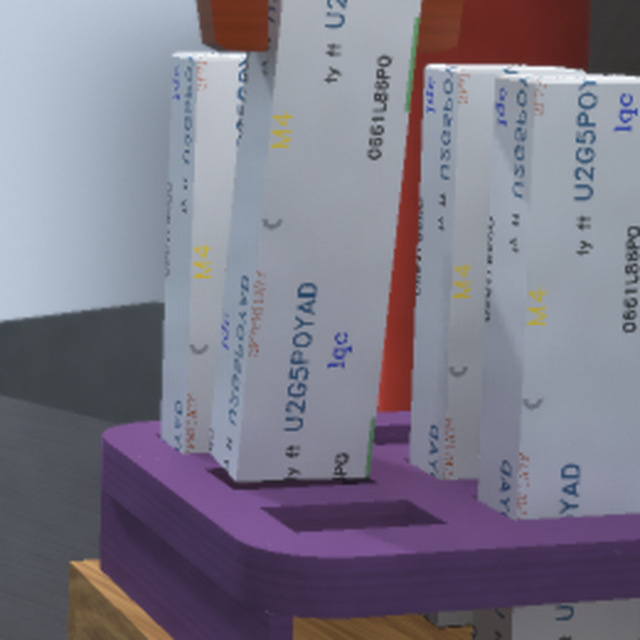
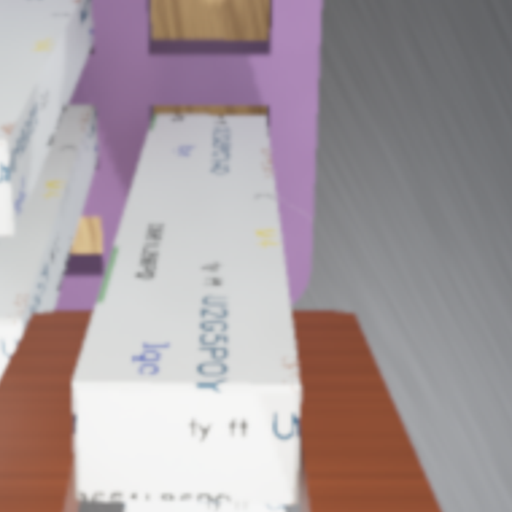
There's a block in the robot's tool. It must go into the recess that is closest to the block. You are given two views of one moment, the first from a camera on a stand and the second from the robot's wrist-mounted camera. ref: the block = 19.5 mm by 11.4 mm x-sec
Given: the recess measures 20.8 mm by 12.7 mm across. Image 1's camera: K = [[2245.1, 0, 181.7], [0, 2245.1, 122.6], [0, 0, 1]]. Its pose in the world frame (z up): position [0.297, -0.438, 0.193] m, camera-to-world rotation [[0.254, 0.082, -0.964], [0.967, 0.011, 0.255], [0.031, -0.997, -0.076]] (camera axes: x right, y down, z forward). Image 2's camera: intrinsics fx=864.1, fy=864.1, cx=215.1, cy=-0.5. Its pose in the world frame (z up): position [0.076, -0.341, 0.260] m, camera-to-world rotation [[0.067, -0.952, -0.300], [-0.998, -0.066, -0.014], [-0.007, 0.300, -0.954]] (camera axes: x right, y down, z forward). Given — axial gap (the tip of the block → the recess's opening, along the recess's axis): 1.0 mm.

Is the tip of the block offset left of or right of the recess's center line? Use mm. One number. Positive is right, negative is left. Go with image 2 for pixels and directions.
0.0
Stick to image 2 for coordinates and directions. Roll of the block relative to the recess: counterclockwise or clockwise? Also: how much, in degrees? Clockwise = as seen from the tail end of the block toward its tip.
0 degrees
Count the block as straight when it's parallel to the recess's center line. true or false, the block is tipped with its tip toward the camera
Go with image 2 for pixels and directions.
false
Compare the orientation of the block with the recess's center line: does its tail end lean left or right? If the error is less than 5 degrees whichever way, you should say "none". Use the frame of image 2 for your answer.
none
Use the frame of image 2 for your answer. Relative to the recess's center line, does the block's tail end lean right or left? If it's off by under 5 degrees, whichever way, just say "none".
none
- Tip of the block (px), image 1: (288, 467)
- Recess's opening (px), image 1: (290, 475)
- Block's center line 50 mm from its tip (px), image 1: (324, 113)
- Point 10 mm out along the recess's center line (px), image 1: (292, 404)
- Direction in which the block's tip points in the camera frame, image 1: [-0.09, 0.98, 0.20]
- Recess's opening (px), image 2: (209, 138)
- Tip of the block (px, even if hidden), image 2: (209, 145)
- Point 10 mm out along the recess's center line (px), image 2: (209, 165)
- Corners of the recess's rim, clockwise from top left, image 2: (149, 104), (269, 105), (268, 171), (151, 170)
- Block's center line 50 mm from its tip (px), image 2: (198, 286)
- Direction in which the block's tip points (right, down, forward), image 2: [0.02, -0.17, 0.99]
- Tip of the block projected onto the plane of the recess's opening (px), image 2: (209, 143)
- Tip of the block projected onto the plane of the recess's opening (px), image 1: (287, 474)
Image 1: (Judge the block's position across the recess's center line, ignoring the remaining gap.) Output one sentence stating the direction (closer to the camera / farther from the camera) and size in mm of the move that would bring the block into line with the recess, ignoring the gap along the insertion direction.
Move it 0.9 mm closer to the camera.
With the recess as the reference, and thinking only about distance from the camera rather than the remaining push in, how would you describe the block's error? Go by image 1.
Further from the camera than the target
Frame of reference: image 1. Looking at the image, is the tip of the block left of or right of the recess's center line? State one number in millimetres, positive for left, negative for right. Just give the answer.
0.3
